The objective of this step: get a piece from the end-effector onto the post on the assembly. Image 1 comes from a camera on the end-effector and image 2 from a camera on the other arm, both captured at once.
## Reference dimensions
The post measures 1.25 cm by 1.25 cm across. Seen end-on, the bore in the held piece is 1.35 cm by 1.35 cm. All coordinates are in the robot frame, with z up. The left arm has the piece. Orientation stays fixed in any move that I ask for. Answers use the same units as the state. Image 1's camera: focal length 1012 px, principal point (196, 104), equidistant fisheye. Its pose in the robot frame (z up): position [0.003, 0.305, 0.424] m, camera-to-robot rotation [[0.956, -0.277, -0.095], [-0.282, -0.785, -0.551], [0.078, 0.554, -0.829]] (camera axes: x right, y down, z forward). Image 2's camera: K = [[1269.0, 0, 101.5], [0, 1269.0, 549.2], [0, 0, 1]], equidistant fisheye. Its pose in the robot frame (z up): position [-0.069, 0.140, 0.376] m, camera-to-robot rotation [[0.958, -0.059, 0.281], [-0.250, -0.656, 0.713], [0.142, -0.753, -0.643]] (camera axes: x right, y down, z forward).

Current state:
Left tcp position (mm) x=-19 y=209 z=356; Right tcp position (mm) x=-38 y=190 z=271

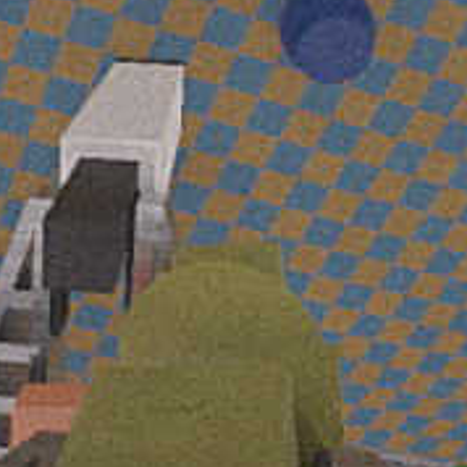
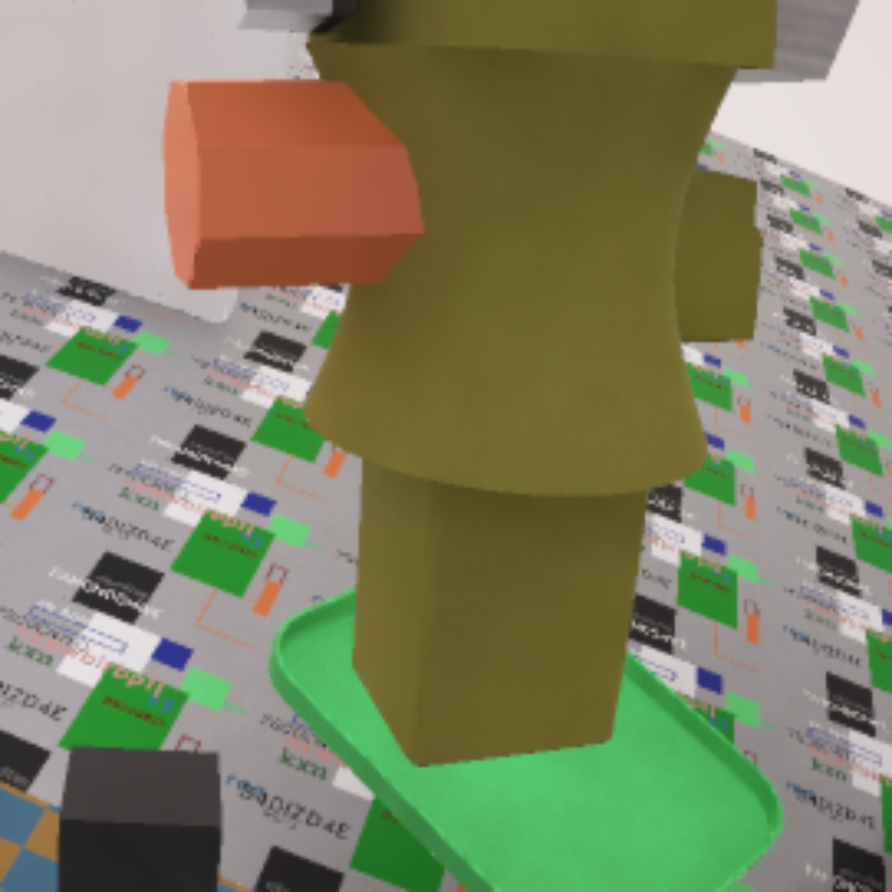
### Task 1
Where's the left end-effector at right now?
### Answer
x=-19 y=209 z=356

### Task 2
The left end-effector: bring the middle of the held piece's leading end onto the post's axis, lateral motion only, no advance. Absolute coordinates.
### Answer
x=-43 y=218 z=352
